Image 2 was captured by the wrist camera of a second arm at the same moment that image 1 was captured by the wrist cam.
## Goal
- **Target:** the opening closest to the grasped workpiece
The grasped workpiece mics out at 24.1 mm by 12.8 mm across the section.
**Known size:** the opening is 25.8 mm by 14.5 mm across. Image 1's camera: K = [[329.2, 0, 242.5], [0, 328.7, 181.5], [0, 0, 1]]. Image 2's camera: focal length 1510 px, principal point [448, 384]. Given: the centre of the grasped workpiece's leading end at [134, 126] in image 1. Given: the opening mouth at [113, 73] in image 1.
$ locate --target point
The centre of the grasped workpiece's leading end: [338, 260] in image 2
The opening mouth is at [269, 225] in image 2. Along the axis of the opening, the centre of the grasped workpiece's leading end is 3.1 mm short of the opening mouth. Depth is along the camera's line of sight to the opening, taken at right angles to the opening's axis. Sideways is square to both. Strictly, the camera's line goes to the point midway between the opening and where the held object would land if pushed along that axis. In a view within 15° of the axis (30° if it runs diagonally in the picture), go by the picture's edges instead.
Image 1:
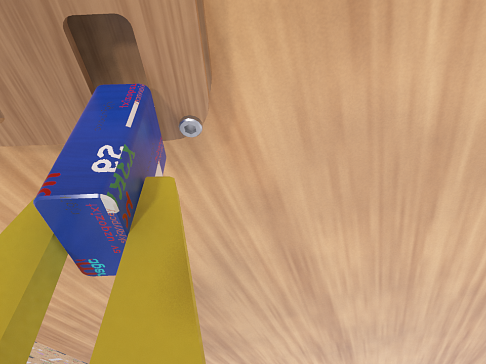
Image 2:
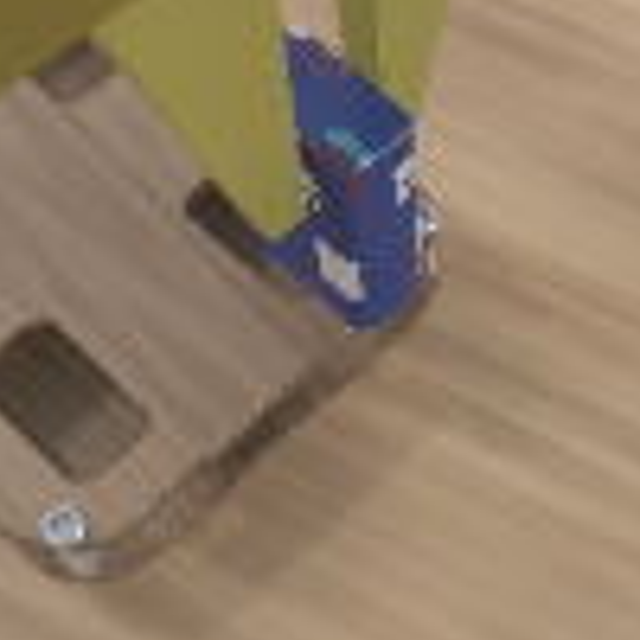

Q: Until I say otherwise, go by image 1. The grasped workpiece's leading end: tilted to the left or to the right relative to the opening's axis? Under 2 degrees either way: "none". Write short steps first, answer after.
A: Leading end at [134, 126]
30 mm back along its center line: [102, 219]
If it were straight, that would be at [99, 223]
The difference has a component of 1.0 px to the right
At about 5.58 px/mm, that's 1.0 / 5.58 = 0.2 mm
Its back end leans asin(0.2 / 30) = 0° that way
Final answer: none
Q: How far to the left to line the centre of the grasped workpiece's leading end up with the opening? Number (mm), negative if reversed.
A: 8.9
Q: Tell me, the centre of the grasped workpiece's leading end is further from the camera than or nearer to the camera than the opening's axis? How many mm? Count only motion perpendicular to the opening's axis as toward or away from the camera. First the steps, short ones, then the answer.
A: Image 1: leading end at [134, 126], opening at [113, 73]
Image 2: leading end at [338, 260], opening at [269, 225]
Let g be the gap along the axis, d the offset away from image 1's camera, and s the offset to the right in image 1
s ≈ 8.9 mm
In image 1 it looks 9.2 mm out along the axis: 0.57 g + 0.82 d - 0.08 s = 9.2
In image 2 it looks -6.7 mm out along the axis: 0.56 g - 0.83 d - 0.03 s = -6.7
Solving: g = 3.2 mm, d = 9.9 mm
Final answer: 9.9 mm further
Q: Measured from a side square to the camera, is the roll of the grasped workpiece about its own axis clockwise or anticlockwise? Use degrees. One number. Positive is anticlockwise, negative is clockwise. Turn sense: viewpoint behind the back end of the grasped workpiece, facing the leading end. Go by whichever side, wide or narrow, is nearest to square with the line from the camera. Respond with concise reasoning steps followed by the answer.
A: Across its leading end, its midline runs from [110, 127] to [158, 126]
Square to the camera, that would run from [110, 118] to [157, 135]
So it's rolled about 28° anticlockwise
Final answer: 28
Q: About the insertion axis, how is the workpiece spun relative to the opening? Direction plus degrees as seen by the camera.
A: CW 2°
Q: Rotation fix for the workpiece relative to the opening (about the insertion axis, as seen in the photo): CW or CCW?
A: CCW
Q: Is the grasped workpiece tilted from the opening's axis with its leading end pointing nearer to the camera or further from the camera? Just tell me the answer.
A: Further
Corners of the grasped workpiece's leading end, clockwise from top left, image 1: [95, 85], [147, 84], [166, 160], [123, 162]
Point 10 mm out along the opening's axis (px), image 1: [101, 97]
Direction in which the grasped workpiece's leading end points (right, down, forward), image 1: [-0.04, -0.70, 0.71]
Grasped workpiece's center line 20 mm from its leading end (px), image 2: [326, 172]
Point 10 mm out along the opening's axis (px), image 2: [260, 186]
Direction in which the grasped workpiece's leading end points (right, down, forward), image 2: [0.02, 0.50, 0.87]
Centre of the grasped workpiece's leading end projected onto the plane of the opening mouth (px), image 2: [340, 271]
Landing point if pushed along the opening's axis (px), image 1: [137, 119]
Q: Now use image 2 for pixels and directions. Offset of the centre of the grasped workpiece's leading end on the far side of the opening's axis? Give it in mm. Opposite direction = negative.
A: -9.9
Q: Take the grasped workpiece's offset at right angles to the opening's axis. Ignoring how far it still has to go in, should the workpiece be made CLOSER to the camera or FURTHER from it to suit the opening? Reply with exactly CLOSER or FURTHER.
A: FURTHER
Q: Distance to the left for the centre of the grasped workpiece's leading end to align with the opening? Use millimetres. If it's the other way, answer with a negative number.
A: 8.9
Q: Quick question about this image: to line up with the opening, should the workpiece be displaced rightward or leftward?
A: It should be displaced leftward.
